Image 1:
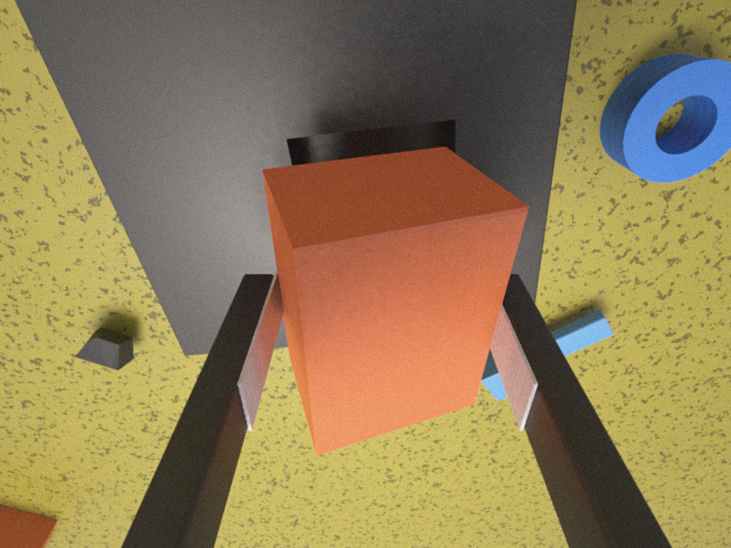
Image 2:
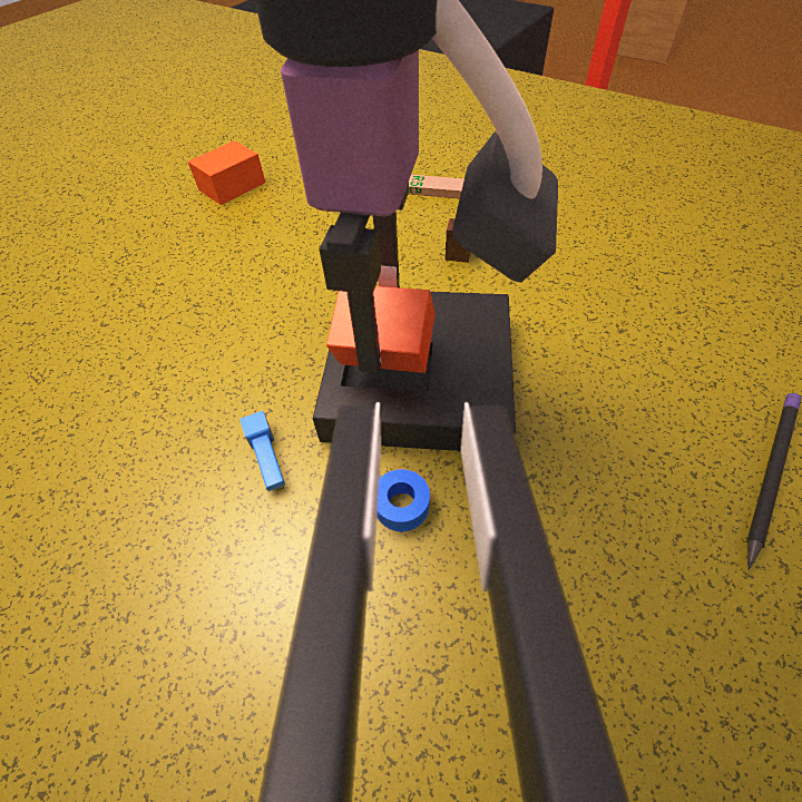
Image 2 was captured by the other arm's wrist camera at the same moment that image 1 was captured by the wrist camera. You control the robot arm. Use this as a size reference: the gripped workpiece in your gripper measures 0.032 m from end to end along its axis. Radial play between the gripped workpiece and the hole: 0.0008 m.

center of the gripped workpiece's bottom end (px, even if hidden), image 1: (358, 262)
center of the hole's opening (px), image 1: (380, 231)
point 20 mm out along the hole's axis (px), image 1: (382, 267)
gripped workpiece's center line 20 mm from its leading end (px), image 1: (387, 311)
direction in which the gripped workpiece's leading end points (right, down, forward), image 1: [-0.34, -0.57, 0.75]
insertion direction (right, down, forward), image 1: [0.00, -0.54, 0.84]
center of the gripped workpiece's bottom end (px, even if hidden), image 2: (388, 339)
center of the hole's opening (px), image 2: (388, 363)
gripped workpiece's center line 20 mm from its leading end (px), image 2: (381, 326)
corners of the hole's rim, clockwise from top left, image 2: (350, 338), (432, 341), (429, 390), (340, 386)
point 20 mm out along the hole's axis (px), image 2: (386, 343)
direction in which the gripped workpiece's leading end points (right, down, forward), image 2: [0.16, 0.30, 0.94]
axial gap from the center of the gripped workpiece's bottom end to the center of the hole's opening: 17 mm
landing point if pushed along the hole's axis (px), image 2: (389, 356)
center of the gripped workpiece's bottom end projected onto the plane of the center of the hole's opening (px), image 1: (359, 232)
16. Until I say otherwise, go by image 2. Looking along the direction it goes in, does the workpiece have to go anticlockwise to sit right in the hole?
Yes
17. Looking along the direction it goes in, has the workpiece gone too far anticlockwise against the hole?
No
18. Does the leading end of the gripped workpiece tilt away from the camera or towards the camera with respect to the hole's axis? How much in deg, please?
18° away
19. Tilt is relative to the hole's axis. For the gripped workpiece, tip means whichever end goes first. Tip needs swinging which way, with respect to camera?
Toward the camera.
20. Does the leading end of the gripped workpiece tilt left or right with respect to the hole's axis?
right
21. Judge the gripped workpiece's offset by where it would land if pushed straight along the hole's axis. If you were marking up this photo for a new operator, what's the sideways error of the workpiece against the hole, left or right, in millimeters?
Right, 1 mm
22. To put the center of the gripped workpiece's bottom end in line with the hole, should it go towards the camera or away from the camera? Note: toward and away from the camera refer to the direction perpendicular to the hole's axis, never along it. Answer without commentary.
towards
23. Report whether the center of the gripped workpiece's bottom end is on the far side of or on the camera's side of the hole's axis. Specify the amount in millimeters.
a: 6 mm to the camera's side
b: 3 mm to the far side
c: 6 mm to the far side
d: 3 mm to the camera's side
c
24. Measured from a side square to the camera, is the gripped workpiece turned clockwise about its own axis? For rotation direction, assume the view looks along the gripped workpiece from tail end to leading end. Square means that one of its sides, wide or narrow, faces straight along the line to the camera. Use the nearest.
yes
